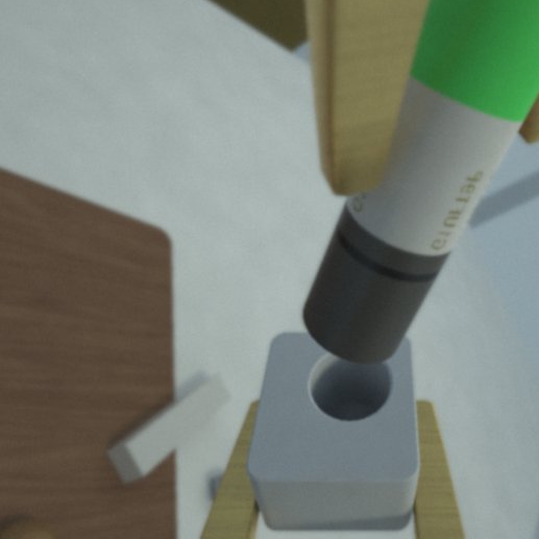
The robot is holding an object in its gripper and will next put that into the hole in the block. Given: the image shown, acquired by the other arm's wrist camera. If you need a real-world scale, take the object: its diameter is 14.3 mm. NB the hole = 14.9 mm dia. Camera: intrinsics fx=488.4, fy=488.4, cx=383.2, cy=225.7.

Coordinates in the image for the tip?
[351, 325]
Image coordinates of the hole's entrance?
[350, 381]
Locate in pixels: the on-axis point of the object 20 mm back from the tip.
[408, 205]
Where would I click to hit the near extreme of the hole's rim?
[351, 419]
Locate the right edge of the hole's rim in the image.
[390, 379]
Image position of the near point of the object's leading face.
[355, 365]
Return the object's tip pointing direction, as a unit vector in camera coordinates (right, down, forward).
[-0.37, 0.81, 0.46]
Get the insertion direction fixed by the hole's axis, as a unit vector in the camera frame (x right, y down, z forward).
[-0.03, 0.77, 0.64]
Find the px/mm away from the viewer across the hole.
4.8
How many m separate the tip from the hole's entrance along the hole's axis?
0.0262 m
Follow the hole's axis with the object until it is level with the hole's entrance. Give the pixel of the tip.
[353, 422]
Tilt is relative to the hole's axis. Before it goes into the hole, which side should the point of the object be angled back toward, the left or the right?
It should be angled back toward the right.
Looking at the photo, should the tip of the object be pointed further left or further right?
It should be pointed further right.
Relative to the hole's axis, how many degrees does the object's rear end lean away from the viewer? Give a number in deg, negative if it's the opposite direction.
8.9
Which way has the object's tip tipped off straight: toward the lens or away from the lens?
Toward the lens, by 8.9°.
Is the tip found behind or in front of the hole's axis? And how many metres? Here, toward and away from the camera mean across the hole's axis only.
0.0079 m in front
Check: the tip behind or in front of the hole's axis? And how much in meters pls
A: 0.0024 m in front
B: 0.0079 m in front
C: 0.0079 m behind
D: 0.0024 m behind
B
